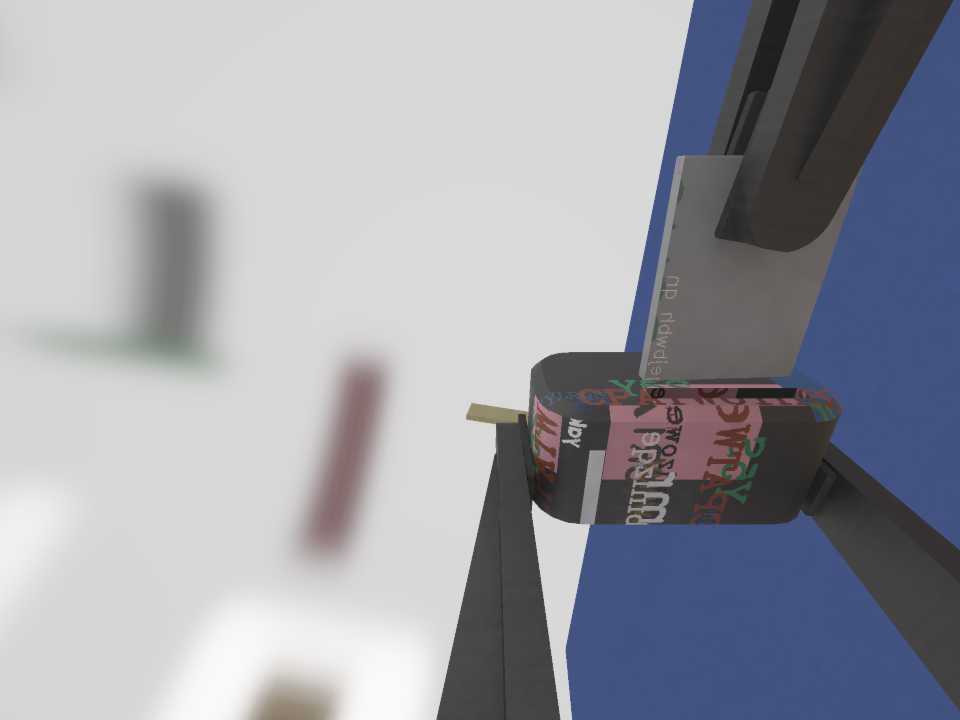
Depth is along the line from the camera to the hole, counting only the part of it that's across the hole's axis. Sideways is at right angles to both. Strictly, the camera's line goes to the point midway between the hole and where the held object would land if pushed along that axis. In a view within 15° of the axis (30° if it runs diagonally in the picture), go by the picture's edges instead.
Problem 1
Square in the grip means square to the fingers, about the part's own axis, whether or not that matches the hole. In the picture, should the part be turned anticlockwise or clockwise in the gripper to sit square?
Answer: clockwise
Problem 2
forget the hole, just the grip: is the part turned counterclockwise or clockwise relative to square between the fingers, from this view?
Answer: counterclockwise
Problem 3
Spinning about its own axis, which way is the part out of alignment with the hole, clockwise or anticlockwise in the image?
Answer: It's out anticlockwise.
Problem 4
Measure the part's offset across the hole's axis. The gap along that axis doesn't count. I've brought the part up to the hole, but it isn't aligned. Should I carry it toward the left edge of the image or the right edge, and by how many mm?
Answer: The right edge, 2.3 mm
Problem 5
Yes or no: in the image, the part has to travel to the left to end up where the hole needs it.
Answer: No
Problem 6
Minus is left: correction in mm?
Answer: 2.3 mm
